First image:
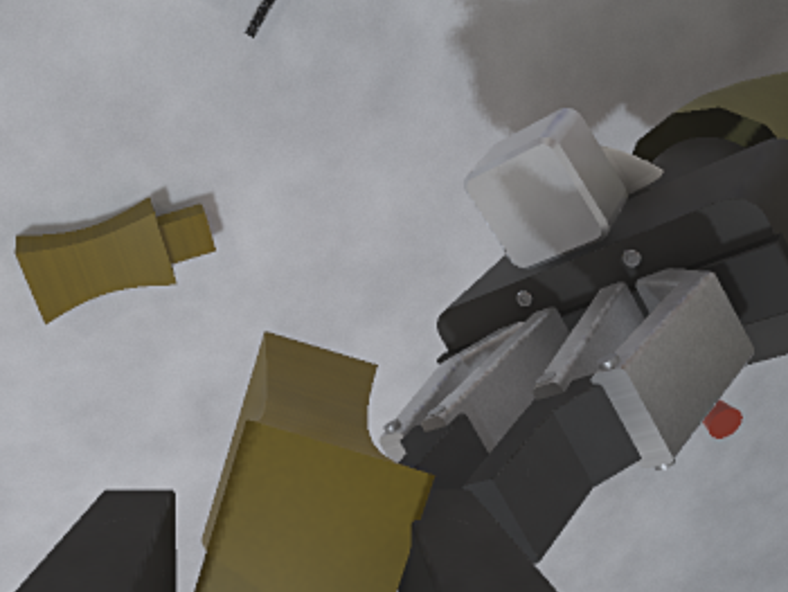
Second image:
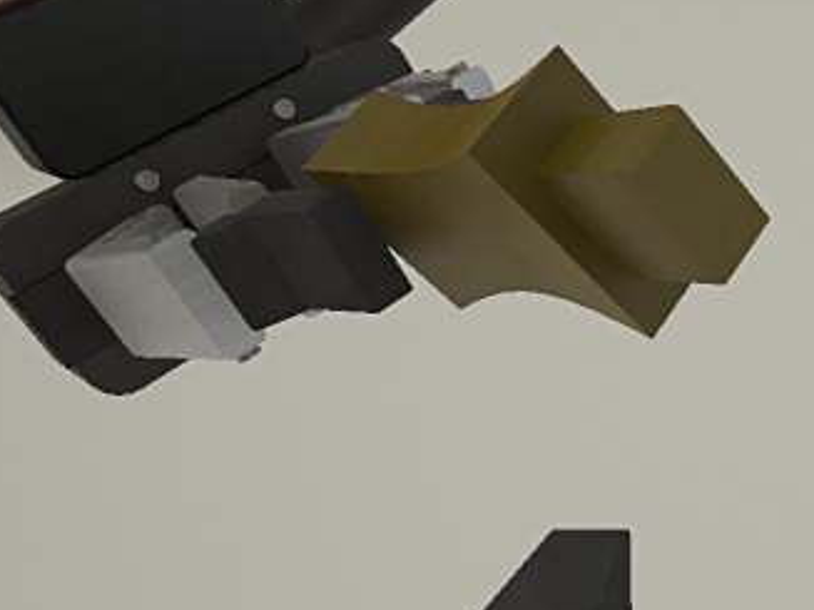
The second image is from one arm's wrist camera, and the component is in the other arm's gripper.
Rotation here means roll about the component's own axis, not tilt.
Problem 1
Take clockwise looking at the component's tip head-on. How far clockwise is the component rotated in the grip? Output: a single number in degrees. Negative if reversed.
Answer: -16.9
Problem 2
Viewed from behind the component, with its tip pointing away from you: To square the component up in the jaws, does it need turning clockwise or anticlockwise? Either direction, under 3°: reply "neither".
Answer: anticlockwise
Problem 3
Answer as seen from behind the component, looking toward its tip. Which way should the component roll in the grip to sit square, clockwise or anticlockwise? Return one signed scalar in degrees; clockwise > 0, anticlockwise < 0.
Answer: -16.9
